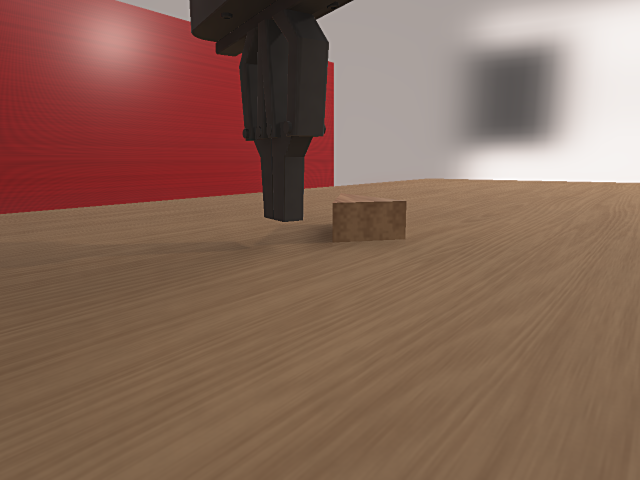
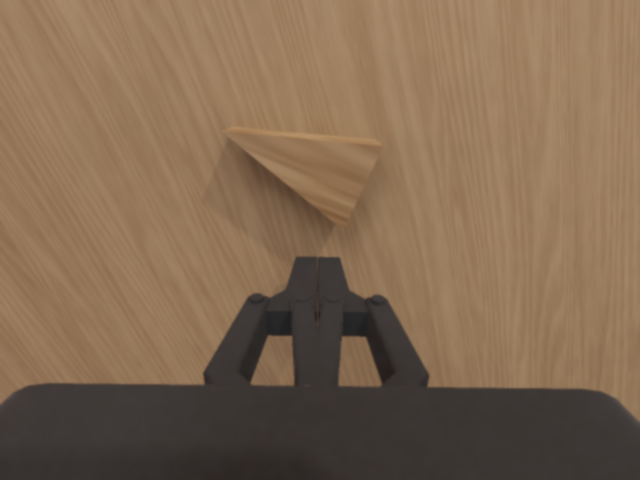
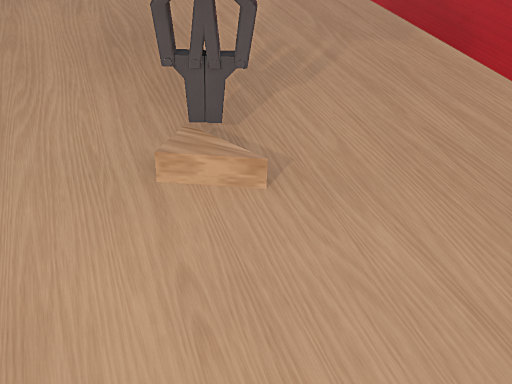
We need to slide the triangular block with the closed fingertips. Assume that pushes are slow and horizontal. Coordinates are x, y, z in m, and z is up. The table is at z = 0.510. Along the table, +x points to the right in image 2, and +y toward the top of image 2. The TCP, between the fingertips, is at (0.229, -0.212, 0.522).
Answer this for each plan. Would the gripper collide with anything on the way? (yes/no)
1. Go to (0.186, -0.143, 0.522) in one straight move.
yes
